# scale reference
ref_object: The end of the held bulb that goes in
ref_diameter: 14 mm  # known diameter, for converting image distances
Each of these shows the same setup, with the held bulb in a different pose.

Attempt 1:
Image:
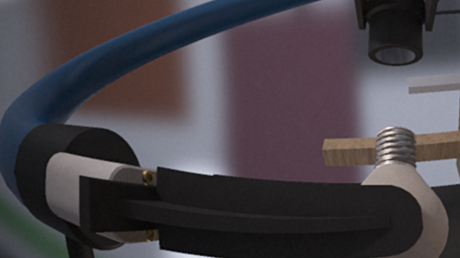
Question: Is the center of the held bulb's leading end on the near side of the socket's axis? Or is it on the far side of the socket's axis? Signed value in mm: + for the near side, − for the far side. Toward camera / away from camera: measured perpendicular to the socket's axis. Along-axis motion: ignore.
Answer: 1.7

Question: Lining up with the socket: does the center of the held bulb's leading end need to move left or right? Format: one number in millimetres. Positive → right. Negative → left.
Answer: -0.5

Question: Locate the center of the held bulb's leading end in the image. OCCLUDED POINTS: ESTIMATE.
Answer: (396,136)

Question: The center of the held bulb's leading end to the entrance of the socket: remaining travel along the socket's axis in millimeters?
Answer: 30.9 mm

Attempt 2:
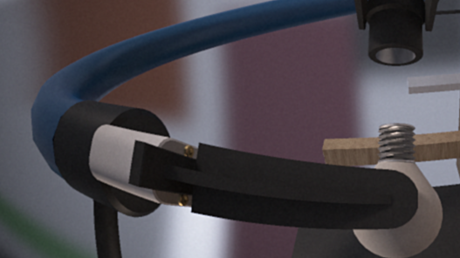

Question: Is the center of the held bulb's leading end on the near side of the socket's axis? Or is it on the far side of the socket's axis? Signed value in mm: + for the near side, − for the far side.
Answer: -5.4

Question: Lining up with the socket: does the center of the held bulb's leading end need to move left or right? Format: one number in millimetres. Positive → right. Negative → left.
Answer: -0.7

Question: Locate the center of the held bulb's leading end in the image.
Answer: (396,127)

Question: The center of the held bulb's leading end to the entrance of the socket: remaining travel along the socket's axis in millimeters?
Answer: 26.3 mm

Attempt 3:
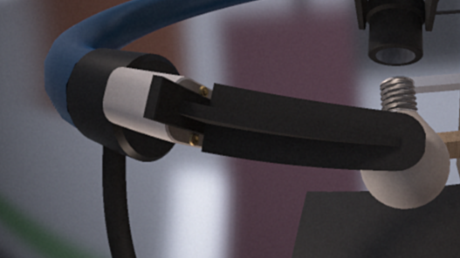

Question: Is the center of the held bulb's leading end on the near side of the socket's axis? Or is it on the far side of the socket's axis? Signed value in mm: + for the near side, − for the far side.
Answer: -7.2

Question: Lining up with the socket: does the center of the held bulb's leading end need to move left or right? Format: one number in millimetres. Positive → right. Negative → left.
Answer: -0.6

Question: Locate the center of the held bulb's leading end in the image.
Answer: (396,83)

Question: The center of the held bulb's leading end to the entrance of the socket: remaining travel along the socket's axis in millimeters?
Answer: 8.4 mm

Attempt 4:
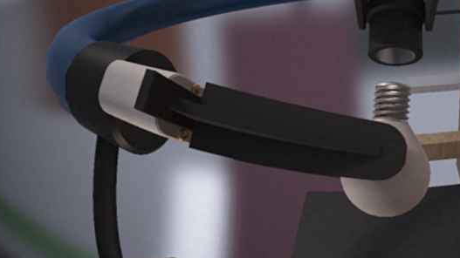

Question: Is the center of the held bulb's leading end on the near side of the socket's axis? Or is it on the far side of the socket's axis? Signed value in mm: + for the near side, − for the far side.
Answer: -1.6

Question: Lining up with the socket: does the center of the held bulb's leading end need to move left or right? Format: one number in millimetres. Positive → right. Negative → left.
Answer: 0.7

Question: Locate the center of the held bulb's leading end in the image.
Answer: (393,85)

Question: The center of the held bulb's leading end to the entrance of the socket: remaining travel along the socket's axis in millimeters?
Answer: 11.4 mm

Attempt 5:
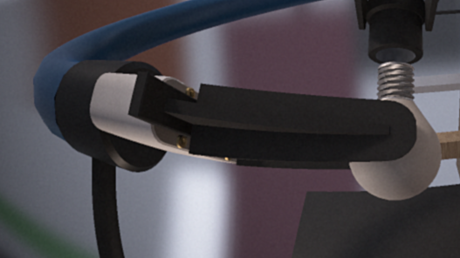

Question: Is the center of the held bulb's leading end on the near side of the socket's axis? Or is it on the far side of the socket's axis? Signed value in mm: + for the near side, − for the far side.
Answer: 0.0

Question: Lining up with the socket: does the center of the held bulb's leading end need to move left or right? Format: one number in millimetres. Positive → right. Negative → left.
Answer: -0.2

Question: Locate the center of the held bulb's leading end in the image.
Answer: (395,68)

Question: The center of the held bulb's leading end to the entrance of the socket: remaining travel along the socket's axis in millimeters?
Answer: 4.8 mm

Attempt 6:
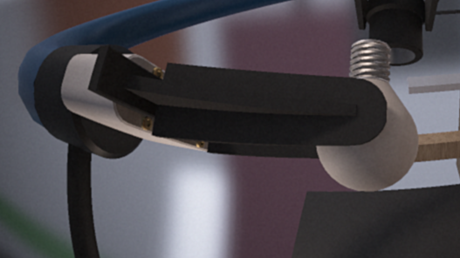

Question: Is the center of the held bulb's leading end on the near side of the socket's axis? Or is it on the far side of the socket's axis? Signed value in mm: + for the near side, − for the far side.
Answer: 11.3

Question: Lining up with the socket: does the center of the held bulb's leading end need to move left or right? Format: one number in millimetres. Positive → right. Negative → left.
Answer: 9.0

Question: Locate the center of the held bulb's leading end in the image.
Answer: (370,47)

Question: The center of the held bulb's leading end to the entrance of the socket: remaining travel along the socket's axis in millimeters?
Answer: 1.9 mm

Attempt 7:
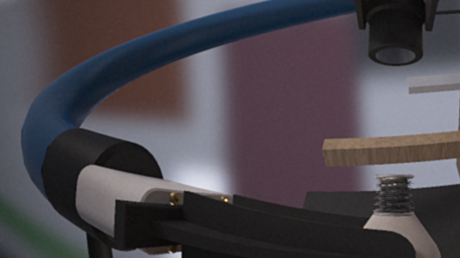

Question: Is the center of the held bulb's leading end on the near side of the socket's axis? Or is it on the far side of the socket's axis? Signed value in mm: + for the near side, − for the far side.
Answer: 0.0

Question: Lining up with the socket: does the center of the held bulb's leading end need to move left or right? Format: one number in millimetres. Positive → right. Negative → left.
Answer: 0.0

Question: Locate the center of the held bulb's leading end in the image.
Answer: (394,174)

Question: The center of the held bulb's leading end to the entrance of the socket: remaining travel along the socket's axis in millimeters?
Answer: 44.4 mm

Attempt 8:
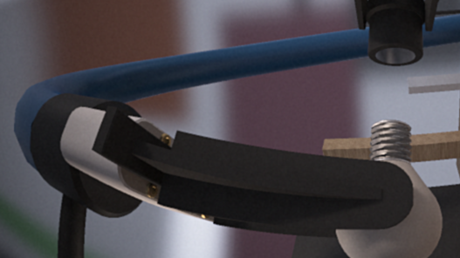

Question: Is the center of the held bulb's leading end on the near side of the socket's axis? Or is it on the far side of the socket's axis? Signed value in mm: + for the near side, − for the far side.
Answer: 4.3

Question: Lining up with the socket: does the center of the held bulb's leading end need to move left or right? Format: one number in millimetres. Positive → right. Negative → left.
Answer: 1.2

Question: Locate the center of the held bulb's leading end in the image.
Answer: (391,127)

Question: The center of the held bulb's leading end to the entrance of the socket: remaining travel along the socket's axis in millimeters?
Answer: 28.3 mm
